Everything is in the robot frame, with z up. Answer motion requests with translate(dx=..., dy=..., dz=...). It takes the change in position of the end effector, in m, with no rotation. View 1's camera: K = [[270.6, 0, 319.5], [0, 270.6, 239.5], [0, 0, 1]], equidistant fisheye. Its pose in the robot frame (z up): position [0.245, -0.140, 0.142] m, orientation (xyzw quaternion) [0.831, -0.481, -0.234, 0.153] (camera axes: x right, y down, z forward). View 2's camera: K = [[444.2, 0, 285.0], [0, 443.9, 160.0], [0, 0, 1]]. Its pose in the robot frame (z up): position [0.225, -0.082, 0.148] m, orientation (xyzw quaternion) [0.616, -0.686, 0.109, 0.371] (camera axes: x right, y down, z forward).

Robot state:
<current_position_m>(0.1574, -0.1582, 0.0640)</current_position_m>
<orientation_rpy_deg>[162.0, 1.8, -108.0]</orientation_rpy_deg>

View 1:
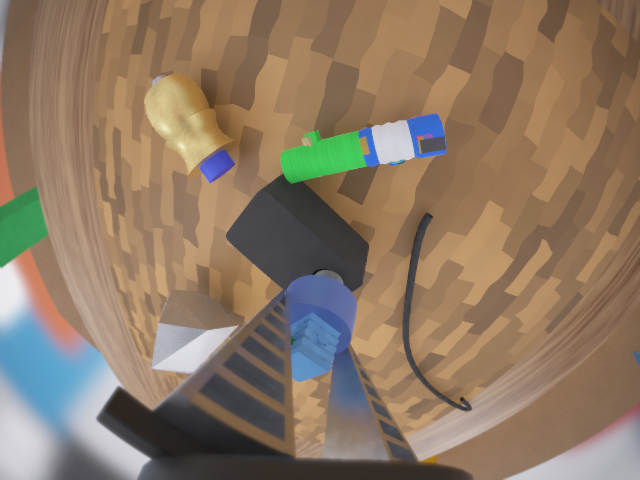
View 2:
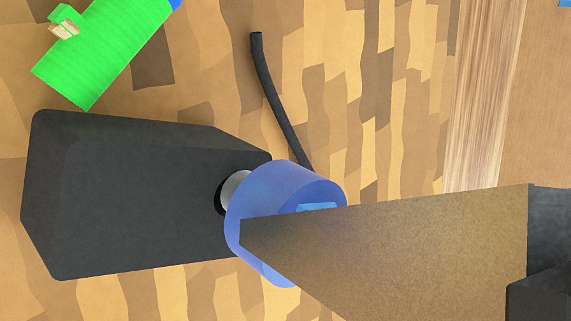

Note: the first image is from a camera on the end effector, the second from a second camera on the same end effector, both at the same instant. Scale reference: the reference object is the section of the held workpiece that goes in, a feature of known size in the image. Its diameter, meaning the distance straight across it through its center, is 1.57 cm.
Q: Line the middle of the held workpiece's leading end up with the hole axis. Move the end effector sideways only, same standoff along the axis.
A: translate(dx=-0.0020, dy=0.0010, dz=0.0000)
